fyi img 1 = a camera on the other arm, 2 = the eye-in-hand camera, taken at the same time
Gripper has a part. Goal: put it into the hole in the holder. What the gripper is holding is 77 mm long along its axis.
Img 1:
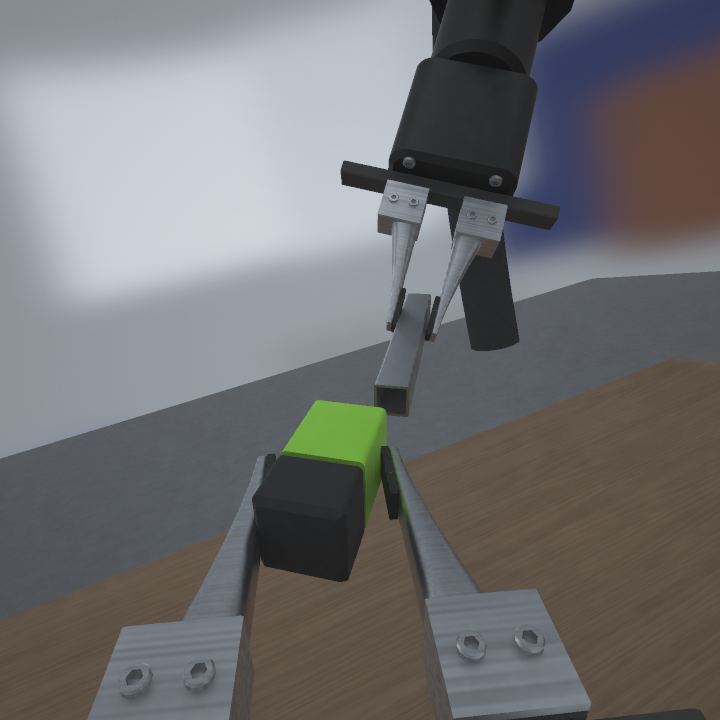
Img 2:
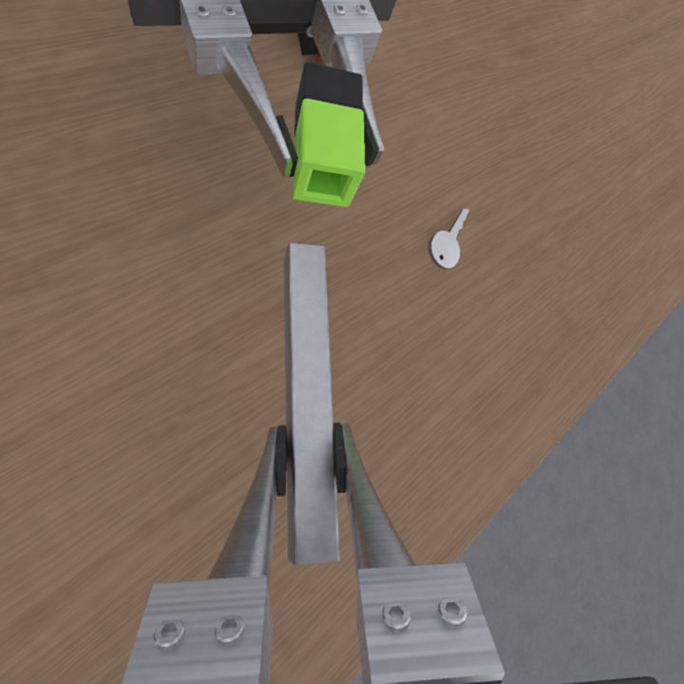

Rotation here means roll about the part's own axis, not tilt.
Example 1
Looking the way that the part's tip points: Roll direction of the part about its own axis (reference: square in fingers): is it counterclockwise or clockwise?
clockwise

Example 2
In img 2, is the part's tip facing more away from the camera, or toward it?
away

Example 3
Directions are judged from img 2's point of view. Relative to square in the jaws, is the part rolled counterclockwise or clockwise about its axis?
clockwise

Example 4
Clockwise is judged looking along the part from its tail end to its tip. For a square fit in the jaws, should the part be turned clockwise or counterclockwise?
counterclockwise

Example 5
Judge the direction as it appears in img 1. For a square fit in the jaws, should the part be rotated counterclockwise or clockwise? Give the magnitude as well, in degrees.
12 degrees clockwise
